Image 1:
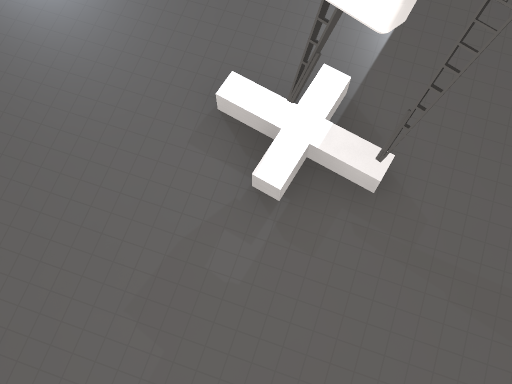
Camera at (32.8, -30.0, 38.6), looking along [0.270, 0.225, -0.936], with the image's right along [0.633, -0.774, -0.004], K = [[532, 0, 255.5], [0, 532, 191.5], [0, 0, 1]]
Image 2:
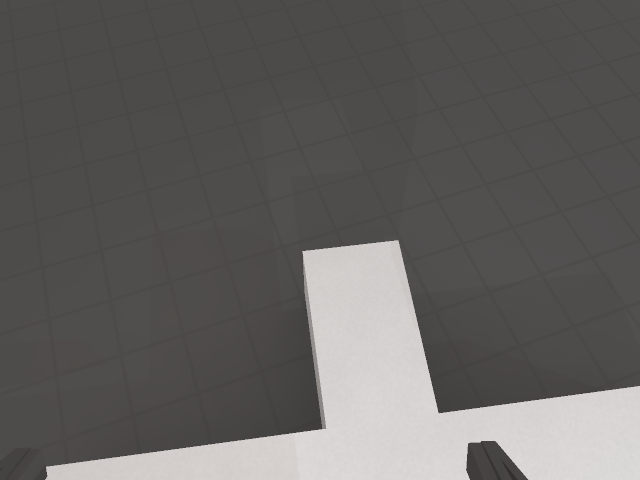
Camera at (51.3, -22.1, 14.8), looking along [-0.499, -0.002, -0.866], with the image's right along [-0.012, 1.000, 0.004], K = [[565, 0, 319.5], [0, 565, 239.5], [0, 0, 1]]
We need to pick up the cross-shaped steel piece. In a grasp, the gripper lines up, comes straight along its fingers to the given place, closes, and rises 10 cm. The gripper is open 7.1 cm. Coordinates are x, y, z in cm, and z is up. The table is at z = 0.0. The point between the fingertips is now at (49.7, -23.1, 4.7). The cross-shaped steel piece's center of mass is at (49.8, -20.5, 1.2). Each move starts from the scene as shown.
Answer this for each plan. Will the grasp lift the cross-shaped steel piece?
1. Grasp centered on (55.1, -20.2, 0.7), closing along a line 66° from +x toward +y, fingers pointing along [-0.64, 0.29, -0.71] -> No
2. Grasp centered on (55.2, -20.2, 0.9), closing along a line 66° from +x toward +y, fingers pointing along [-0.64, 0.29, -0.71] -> No
